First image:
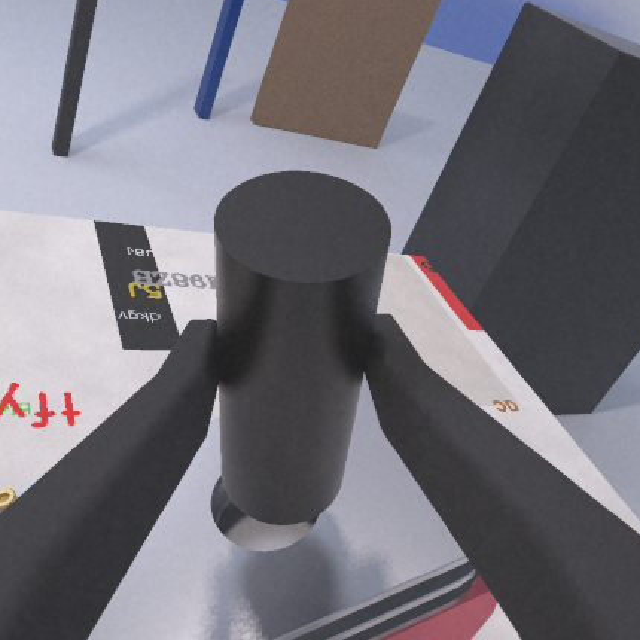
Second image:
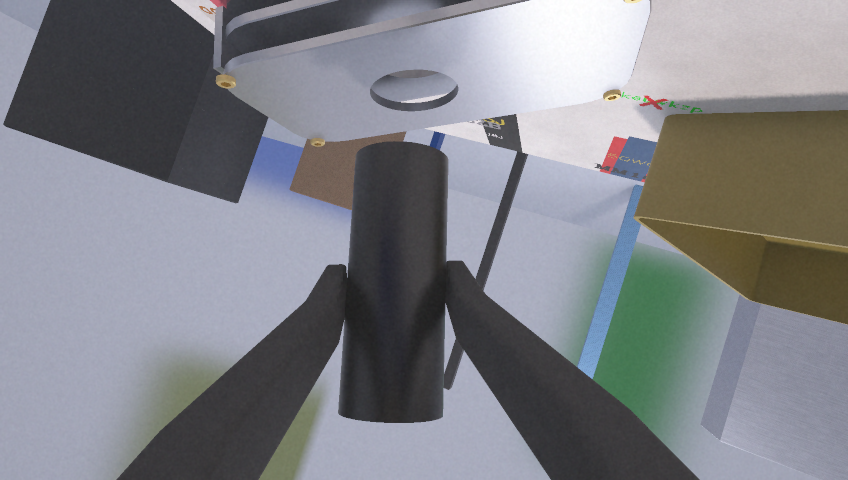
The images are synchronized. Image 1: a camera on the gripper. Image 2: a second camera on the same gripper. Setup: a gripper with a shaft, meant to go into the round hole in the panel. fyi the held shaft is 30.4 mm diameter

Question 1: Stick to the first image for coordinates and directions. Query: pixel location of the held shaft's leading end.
(282, 467)

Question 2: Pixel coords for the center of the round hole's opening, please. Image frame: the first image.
(266, 498)

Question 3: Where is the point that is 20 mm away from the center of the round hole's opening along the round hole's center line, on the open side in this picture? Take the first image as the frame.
(263, 456)

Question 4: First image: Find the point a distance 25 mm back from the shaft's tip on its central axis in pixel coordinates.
(287, 407)

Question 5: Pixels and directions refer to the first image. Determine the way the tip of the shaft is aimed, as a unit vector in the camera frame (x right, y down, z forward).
[-0.09, 0.73, 0.68]

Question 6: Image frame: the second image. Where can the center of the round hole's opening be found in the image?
(414, 92)

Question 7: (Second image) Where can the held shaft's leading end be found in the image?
(402, 160)

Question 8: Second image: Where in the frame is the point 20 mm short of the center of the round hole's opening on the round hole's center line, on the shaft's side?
(416, 145)

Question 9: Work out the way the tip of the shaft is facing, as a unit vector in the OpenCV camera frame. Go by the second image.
[0.03, -0.98, 0.22]

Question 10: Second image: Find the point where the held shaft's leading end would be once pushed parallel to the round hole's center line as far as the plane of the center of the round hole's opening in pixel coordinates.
(399, 79)

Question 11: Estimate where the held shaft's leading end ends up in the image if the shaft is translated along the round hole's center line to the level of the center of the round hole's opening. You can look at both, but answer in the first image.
(285, 527)

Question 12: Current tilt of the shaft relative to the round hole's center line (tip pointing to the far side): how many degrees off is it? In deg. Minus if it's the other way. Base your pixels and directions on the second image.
3

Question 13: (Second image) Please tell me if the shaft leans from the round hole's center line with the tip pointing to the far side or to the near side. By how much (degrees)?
3 degrees to the far side

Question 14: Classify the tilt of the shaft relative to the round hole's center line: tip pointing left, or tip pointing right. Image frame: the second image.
right

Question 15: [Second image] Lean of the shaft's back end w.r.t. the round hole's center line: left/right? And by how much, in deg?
4 degrees left

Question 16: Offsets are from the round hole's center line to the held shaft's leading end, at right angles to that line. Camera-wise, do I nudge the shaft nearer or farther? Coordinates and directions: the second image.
farther
